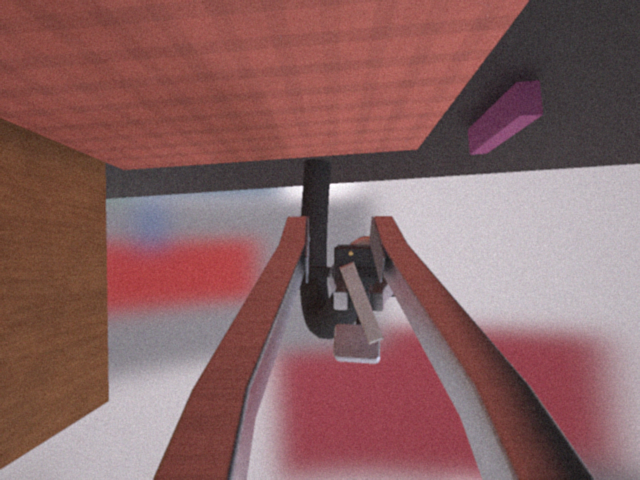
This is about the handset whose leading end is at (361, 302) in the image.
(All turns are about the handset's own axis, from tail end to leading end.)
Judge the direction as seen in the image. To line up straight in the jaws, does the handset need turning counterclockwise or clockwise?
clockwise
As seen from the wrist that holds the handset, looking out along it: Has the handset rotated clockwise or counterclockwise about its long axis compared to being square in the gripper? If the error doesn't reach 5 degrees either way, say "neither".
clockwise
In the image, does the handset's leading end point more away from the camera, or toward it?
toward
